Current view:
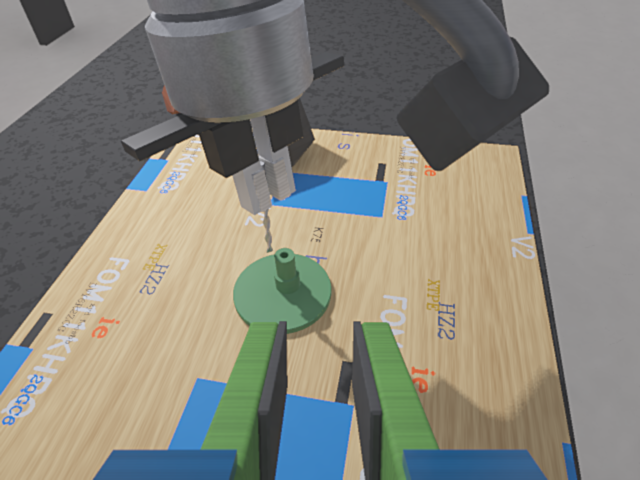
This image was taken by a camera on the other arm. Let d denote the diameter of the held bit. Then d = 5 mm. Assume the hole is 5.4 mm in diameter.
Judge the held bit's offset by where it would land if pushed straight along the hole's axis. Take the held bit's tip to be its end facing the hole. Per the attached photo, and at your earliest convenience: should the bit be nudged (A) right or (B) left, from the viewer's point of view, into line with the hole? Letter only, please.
A
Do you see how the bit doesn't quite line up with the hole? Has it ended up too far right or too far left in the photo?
It's ended up too far left.
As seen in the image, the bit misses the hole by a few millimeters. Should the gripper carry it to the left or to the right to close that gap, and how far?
To the right, 9 mm
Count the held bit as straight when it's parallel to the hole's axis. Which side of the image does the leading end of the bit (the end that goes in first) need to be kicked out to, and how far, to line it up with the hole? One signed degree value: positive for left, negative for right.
-2.0°
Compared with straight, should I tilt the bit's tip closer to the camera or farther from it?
Farther from the camera.
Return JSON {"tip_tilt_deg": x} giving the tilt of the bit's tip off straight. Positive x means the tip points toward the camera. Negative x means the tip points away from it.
{"tip_tilt_deg": 4.5}
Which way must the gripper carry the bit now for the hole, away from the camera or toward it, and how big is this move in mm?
Toward the camera, 3 mm.
